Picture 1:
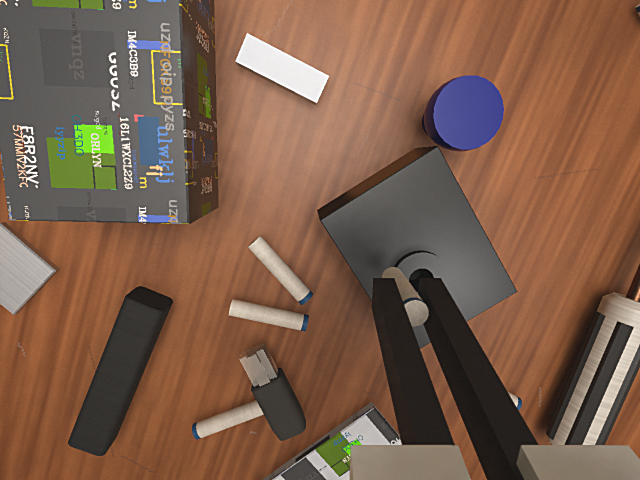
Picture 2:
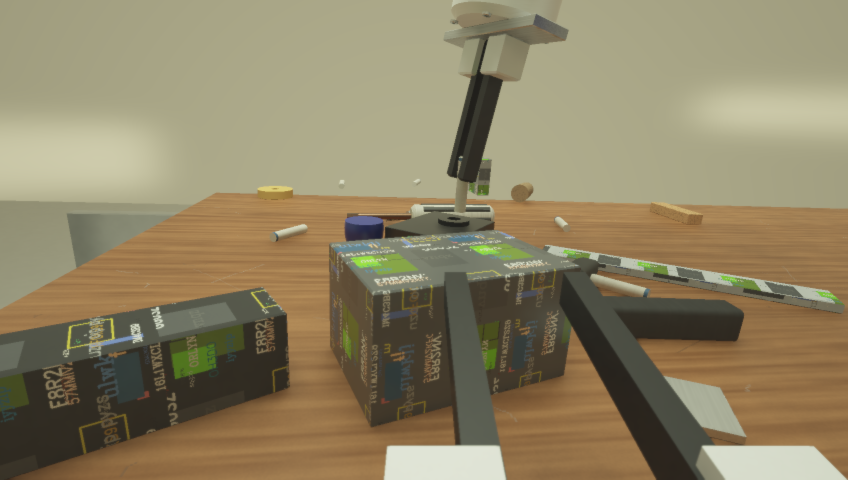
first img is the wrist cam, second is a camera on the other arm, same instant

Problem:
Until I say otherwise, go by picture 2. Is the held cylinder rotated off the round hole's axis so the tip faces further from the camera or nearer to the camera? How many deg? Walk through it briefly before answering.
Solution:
If it were straight, the held cylinder would be seen about 78° from end-on
It's seen about 76° from end-on
Its tail end leans 78 - 76 = 2° nearer to the camera, so its tip points further from the camera
Final answer: Further, 2°

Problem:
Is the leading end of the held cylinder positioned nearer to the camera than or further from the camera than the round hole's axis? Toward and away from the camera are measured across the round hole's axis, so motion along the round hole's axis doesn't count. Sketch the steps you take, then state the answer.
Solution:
Picture 2: tip at (459, 211), round hole at (453, 218)
Picture 1: tip at (392, 277), round hole at (421, 280)
Let g be the gap along the axis, d the offset away from picture 2's camera, and s the offset to the right in picture 2
s ≈ 3.5 mm
In picture 2 it looks 4.9 mm out along the axis: 0.97 g + 0.22 d = 4.9
In picture 1 it looks -7.6 mm out along the axis: 0.39 g + 0.9 d + 0.21 s = -7.6
Solving: g = 7.9 mm, d = -12.7 mm
Final answer: Nearer
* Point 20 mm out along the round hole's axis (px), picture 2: (456, 189)
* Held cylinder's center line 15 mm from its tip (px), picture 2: (461, 188)
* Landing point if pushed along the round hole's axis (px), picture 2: (458, 223)
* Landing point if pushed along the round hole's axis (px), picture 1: (387, 271)
